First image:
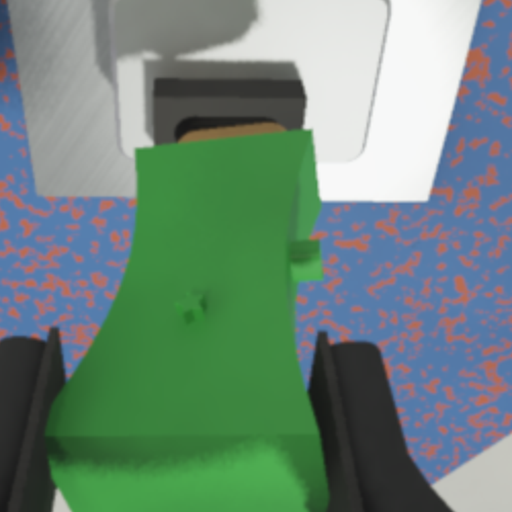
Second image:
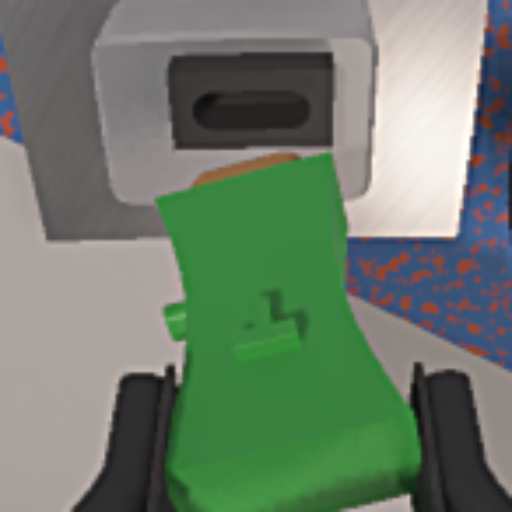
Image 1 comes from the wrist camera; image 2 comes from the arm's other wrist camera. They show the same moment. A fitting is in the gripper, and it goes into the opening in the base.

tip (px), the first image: (233, 143)
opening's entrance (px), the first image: (228, 134)
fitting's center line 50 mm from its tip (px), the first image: (209, 307)
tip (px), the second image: (248, 177)
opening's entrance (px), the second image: (251, 110)
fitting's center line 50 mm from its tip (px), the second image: (273, 337)
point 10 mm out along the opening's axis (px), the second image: (249, 132)
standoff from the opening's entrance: 16 mm
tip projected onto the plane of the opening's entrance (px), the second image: (251, 139)
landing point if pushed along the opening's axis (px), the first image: (230, 107)
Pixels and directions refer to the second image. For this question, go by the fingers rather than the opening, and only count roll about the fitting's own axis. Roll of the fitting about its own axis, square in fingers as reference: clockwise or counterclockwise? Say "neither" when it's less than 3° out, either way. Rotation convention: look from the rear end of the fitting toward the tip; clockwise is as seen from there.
counterclockwise
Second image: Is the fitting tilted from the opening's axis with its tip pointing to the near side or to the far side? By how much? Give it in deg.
far side, 1°
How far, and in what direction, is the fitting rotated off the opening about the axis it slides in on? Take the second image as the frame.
12 degrees counterclockwise
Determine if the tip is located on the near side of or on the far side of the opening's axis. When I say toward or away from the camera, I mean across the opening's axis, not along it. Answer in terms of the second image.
far side
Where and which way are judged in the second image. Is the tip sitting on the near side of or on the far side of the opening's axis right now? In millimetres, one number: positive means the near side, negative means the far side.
-7
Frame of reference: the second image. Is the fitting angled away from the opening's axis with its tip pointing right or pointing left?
left
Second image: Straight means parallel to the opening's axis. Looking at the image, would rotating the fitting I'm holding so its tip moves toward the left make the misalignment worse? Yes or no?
Yes
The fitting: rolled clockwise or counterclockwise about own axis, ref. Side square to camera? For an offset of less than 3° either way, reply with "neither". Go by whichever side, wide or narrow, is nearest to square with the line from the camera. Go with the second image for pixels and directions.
counterclockwise
